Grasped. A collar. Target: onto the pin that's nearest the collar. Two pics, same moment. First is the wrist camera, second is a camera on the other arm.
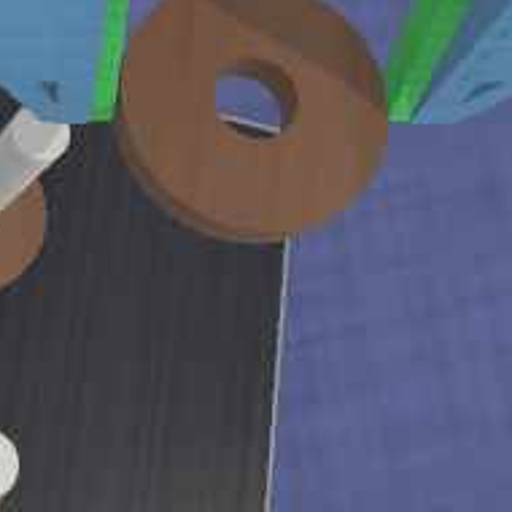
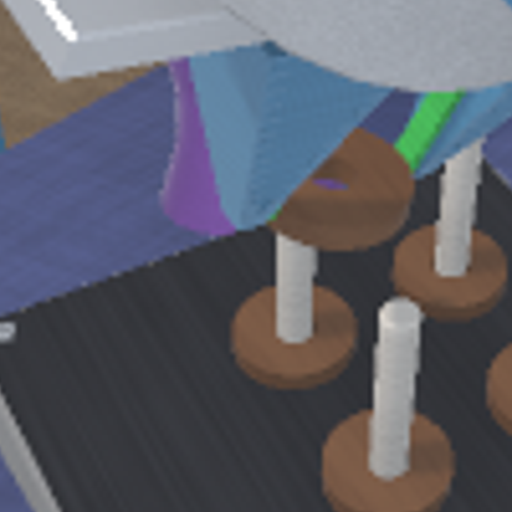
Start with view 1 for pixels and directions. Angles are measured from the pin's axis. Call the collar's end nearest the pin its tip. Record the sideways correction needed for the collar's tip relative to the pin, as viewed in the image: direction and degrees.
Left, 7°

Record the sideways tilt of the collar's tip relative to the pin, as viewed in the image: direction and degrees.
Right, 7°

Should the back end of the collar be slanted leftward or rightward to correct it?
It should be slanted rightward.

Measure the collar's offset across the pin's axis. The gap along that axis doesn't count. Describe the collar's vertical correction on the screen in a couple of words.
Move it up

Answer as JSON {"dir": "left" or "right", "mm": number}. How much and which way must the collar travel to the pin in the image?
{"dir": "left", "mm": 11.2}

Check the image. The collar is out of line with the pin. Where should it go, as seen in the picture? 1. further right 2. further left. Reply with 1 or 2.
2

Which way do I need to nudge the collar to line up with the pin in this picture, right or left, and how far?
Left, 11.2 mm
